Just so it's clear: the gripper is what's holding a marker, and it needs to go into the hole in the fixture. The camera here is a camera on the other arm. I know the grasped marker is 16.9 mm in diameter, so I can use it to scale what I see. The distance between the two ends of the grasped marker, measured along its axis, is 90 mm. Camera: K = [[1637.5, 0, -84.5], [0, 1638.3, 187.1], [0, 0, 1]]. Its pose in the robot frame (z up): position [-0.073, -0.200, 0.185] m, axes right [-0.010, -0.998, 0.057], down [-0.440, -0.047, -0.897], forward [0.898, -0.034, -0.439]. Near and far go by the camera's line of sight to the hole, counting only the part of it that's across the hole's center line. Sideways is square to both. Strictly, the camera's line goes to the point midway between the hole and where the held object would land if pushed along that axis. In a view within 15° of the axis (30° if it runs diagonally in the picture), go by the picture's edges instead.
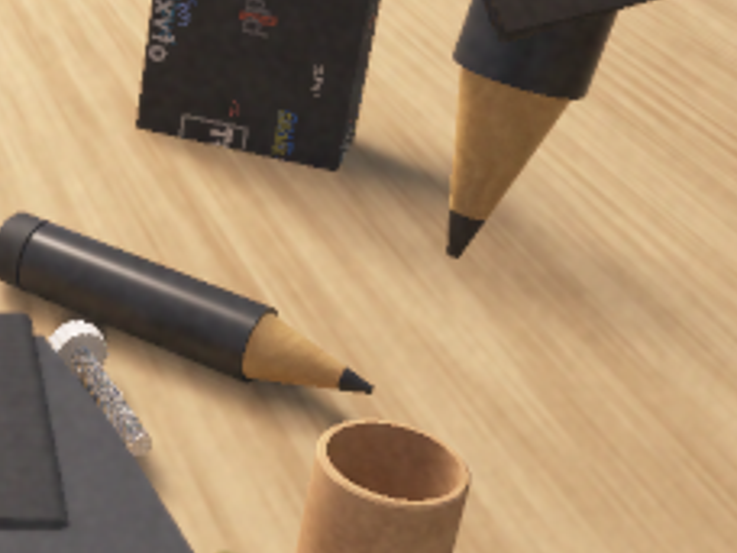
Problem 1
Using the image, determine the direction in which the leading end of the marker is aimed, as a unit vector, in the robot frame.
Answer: [-0.10, 0.16, -0.98]
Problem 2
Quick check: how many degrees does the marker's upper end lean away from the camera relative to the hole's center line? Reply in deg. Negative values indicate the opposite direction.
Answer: +9
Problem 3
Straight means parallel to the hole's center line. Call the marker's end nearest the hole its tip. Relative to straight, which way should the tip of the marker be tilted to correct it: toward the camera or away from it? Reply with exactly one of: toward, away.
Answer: away
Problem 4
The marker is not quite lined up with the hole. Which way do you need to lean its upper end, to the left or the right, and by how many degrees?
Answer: To the left, 7°
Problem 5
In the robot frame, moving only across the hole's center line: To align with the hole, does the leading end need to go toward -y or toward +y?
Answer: +y
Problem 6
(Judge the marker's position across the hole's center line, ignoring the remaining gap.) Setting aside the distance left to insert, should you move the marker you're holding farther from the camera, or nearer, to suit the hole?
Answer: Nearer
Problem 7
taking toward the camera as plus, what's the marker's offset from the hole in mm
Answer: -4.5 mm
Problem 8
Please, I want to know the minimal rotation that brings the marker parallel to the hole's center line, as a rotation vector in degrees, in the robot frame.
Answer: [-9, -6, 0]
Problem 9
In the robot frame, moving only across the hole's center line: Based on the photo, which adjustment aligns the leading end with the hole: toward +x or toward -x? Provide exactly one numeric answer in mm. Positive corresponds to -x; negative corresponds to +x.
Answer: +3.6
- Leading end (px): (452, 255)
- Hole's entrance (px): (393, 460)
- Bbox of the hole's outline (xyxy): [326, 423, 461, 500]
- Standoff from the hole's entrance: 30.3 mm
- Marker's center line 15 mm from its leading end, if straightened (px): (476, 152)
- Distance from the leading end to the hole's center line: 4.8 mm
